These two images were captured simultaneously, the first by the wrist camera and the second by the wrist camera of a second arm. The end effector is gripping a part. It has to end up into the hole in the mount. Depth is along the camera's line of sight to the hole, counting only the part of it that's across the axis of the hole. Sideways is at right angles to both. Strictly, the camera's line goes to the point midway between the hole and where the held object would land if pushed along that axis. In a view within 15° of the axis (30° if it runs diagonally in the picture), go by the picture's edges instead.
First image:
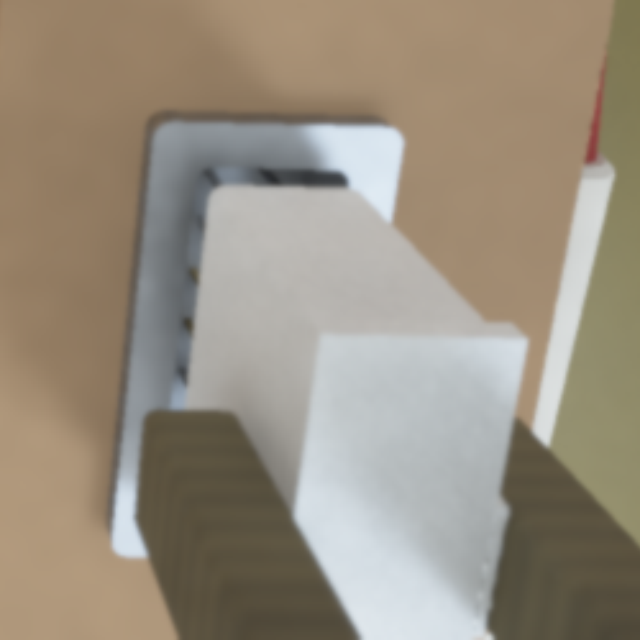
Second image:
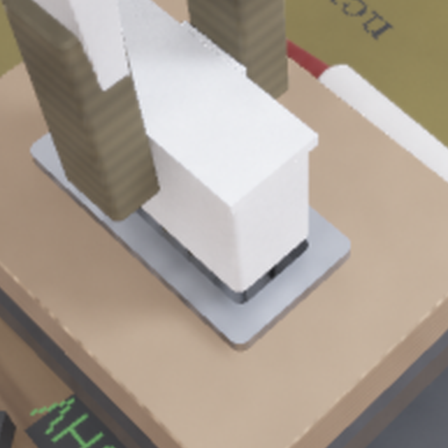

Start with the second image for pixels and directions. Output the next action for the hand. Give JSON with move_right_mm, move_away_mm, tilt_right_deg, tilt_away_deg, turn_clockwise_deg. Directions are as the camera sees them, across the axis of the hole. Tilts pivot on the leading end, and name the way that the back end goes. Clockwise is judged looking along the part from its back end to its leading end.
{"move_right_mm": 0.0, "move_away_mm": 0.0, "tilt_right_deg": 0, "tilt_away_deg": 0, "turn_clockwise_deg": 0}
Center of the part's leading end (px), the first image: [263, 372]
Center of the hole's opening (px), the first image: [251, 351]
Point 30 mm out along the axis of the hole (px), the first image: [397, 594]
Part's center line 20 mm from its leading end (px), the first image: [356, 526]
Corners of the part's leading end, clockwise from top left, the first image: [209, 183], [365, 187], [312, 545], [168, 542]
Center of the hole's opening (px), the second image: [186, 195]
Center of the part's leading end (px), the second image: [184, 184]
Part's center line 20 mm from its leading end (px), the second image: [170, 102]
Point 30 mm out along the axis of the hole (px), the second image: [164, 69]
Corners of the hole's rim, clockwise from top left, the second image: [66, 149], [138, 95], [312, 244], [240, 308]
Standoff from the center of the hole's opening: 3.2 mm
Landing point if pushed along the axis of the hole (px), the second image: [186, 196]
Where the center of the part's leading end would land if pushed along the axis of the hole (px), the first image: [250, 351]
